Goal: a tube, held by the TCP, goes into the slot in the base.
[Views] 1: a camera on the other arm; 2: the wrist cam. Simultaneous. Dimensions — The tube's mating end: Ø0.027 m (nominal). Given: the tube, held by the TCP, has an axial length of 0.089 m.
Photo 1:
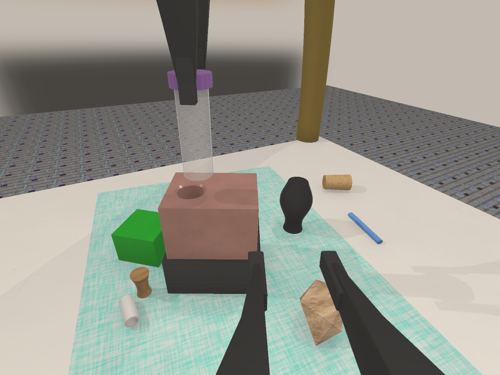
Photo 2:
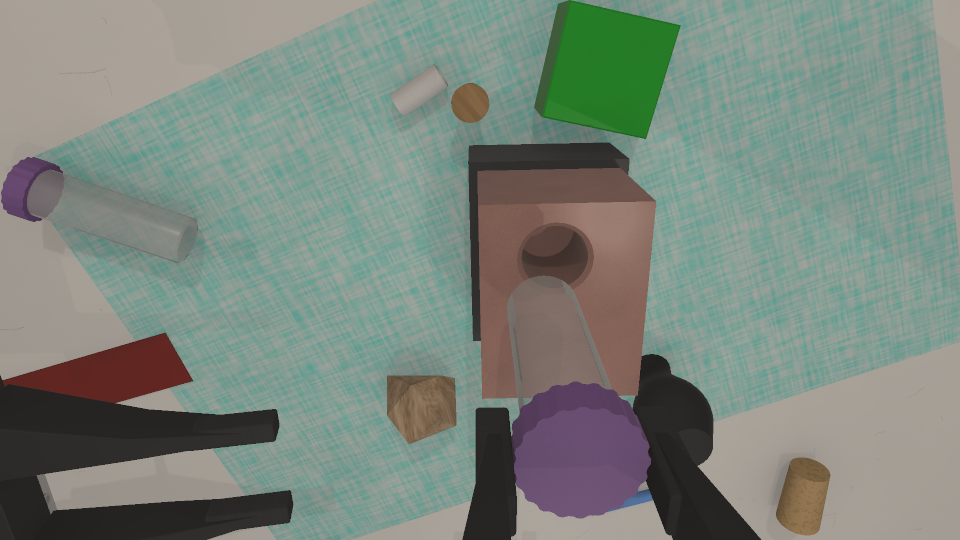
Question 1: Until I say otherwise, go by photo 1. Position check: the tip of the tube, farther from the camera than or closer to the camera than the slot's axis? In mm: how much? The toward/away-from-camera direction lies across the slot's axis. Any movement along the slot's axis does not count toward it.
10 mm closer

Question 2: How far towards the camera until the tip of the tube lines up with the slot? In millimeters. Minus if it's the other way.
-10

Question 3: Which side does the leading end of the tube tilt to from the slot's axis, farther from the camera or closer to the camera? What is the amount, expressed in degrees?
0 deg

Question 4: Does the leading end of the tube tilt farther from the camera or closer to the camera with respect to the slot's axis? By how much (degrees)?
0 deg

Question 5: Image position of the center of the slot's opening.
(190, 190)

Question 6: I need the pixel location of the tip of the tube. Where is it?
(198, 174)

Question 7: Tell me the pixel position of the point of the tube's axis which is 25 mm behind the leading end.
(196, 149)

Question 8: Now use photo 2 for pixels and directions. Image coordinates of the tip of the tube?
(542, 307)

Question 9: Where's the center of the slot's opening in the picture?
(555, 259)

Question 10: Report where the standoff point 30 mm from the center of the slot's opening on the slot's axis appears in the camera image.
(566, 288)

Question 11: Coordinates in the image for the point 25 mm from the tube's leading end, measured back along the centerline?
(550, 338)

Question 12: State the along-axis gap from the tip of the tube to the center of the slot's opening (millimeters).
22

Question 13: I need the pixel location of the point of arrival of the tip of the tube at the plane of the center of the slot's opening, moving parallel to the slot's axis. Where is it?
(536, 284)

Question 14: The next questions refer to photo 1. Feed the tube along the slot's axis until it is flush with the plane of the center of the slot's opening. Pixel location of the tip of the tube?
(200, 194)
